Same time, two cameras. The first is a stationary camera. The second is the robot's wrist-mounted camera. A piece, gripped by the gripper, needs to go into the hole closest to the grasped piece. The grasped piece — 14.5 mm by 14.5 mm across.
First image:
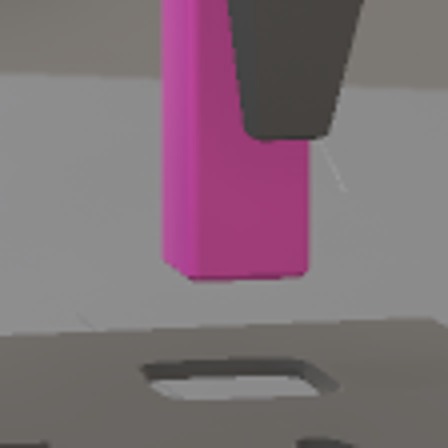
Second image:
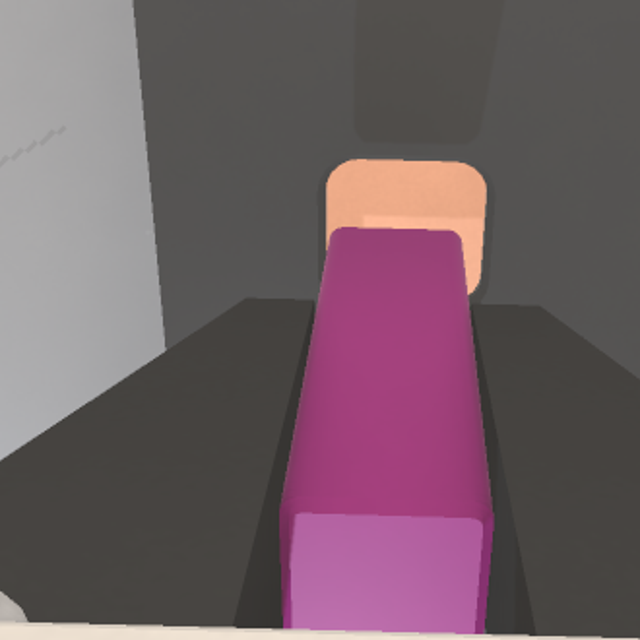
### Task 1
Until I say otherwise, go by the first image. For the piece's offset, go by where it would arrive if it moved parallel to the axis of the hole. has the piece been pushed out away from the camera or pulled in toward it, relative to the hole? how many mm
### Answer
pushed out away from the camera, 1 mm

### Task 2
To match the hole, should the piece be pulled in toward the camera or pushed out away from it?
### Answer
Pulled in
